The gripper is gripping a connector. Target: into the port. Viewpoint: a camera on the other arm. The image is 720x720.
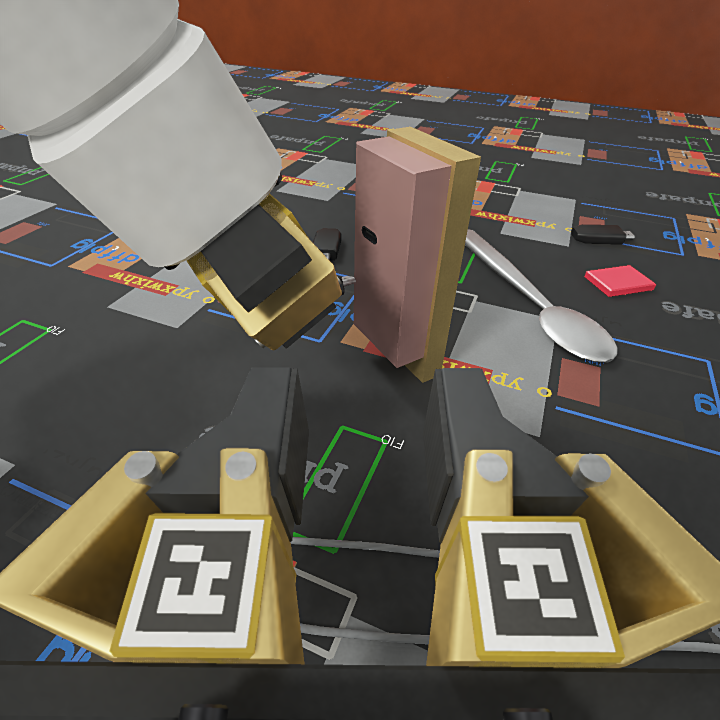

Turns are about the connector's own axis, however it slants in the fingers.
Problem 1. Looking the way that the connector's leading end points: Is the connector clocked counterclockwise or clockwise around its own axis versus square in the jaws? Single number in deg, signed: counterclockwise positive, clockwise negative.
23.9
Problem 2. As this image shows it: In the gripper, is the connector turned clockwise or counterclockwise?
Counterclockwise
